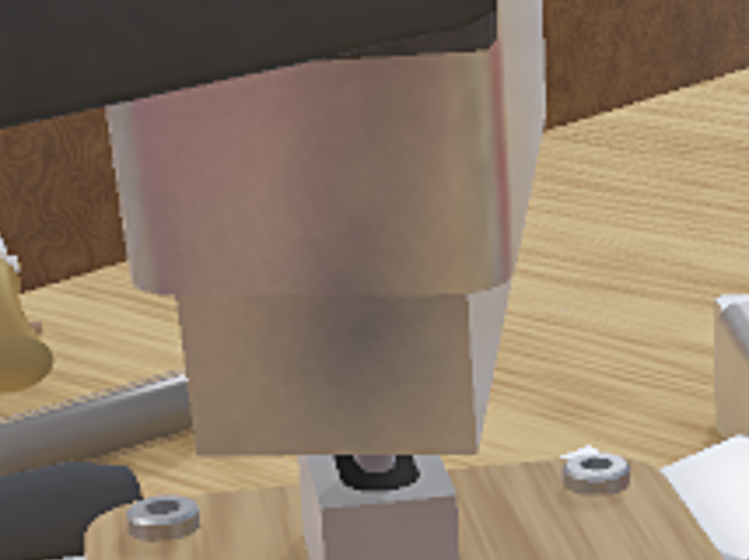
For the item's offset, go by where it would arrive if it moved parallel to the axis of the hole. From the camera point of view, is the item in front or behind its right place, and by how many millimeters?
In front, 1 mm
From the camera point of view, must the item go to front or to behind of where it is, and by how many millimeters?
To behind, 1 mm
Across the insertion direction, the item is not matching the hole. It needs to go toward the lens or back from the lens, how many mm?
Back from the lens, 1 mm.
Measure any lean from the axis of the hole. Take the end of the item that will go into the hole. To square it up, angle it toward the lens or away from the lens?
Toward the lens
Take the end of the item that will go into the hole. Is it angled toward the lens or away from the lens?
Away from the lens
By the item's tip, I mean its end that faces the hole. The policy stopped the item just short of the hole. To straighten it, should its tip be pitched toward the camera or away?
Its tip should be pitched toward the camera.
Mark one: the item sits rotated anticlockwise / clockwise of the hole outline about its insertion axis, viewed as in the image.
clockwise
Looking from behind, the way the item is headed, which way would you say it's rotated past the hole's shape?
Clockwise.
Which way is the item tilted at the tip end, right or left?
Right
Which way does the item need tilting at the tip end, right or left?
Left
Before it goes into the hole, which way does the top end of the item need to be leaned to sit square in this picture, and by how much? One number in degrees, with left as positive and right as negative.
-2°
